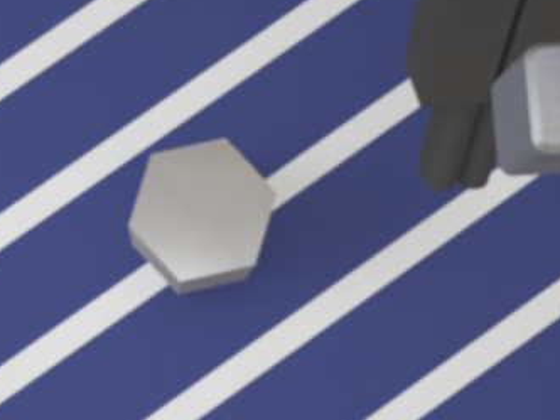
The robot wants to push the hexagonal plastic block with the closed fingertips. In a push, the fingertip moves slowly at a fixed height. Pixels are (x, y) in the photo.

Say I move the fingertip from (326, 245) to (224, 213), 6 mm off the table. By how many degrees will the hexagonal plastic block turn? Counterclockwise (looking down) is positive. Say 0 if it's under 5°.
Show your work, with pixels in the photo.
In the photo, it goes mostly left.
The center of mass is at (200, 220). Projected to the push's height, it's at (199, 227).
The push's line passes above the center of mass.
Pushing left, above the center of mass, turns it counterclockwise.
Answer: 46
